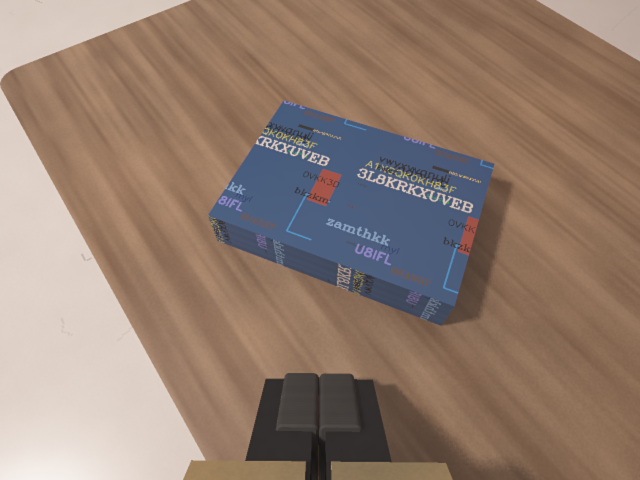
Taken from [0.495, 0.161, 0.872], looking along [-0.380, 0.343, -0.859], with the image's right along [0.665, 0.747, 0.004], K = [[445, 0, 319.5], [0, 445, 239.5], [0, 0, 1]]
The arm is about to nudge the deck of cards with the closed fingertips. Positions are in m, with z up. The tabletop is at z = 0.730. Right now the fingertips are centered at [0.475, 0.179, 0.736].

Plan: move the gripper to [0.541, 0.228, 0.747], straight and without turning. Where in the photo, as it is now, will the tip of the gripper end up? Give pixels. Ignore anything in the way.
[639, 459]

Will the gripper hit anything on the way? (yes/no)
no

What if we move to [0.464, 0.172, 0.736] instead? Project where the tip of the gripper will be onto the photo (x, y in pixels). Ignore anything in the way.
[277, 385]
